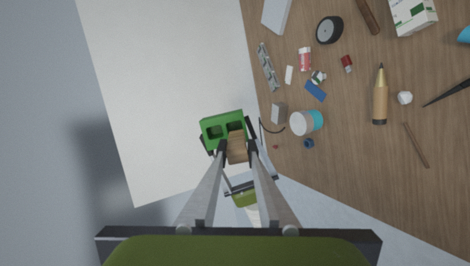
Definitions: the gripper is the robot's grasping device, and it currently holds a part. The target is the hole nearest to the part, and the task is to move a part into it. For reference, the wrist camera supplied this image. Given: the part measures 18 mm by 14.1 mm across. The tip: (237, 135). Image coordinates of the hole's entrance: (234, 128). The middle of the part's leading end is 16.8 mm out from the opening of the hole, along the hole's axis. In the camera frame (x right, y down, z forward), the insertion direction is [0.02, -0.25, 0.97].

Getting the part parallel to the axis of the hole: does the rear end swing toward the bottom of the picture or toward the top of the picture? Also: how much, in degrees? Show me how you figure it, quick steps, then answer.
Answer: Tip at (237, 135)
50 mm back along its center line: (237, 150)
If it were straight, that would be at (237, 150)
The difference has a component of 0.0 px toward the top of the picture
At about 1.02 px/mm, that's 0.0 / 1.02 = 0.0 mm
Its rear end leans asin(0.0 / 50) = 0° that way
So: 0°

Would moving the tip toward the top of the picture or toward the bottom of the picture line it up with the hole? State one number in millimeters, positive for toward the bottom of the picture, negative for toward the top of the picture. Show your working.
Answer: Tip at (237, 135), hole at (234, 128)
Gap along the axis ≈ 16.8 mm
Pushed straight in, it lands at (237, 132)
Its miss has a component of 4.4 px toward the bottom of the picture
Scale that way ≈ 0.75 px/mm
Offset = 4.4 / 0.75 = 5.9 mm
So: -5.9

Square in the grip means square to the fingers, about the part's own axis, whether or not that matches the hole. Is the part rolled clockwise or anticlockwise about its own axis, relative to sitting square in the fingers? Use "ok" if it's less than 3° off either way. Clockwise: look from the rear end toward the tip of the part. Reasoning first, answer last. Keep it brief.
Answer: Across its tip, its midline runs from (230, 137) to (244, 134)
Square in the fingers, that would run from (229, 135) to (244, 135)
So it's rolled about 12° anticlockwise
So: Anticlockwise

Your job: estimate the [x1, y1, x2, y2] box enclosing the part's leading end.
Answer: [228, 128, 245, 142]

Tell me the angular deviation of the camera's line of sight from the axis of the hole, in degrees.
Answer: 13

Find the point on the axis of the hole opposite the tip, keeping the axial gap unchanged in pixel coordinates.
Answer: (234, 131)
